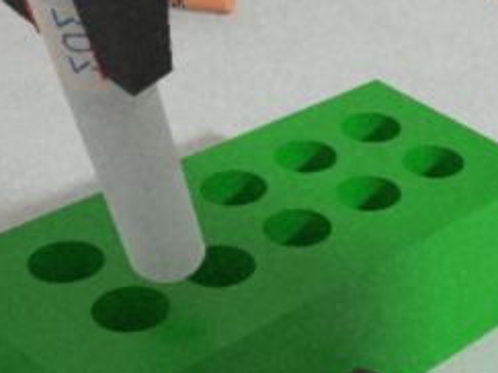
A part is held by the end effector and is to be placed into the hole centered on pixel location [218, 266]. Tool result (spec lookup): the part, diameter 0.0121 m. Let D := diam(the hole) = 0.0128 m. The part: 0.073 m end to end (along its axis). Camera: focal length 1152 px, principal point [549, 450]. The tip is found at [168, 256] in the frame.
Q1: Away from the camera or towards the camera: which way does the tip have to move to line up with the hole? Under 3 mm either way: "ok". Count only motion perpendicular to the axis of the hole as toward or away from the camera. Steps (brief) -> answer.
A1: Tip at [168, 256], hole at [218, 266]
Gap along the axis ≈ 7.2 mm
Pushed straight in, it lands at [173, 291]
Its miss has a component of 22.1 px towards the camera
Scale that way ≈ 3.44 px/mm
Offset = 22.1 / 3.44 = 6.4 mm
Final answer: Away
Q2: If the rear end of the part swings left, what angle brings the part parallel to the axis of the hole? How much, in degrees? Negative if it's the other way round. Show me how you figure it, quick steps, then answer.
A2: Tip at [168, 256]
30 mm back along its center line: [122, 121]
If it were straight, that would be at [142, 87]
The difference has a component of 23.7 px left
At about 7.26 px/mm, that's 23.7 / 7.26 = 3.3 mm
Its rear end leans asin(3.3 / 30) = 6° that way, so its tip points right
Final answer: -6
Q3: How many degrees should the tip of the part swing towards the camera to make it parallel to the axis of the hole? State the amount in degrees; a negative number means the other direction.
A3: +15
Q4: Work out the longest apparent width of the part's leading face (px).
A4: 68 px
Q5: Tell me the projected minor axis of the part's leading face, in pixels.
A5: 51 px
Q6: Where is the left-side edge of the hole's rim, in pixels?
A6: [180, 269]
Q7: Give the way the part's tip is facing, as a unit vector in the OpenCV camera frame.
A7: [-0.07, 0.50, 0.86]
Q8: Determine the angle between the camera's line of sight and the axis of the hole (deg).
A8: 55 deg
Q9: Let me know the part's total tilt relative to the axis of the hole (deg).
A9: 16 deg
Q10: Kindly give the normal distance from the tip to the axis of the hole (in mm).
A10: 10.2 mm
